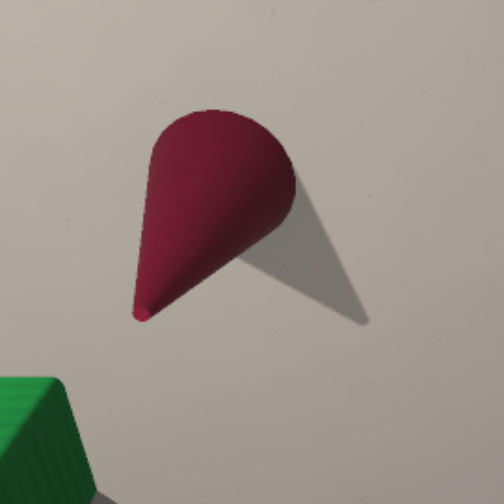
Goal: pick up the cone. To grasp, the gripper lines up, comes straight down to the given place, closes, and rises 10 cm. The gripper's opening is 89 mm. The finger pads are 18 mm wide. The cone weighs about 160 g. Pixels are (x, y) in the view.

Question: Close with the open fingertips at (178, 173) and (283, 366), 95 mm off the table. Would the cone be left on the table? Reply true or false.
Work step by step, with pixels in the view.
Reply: Way in: clear.
Between the pads: nothing. They close 8 mm to the side of it.
Answer: true
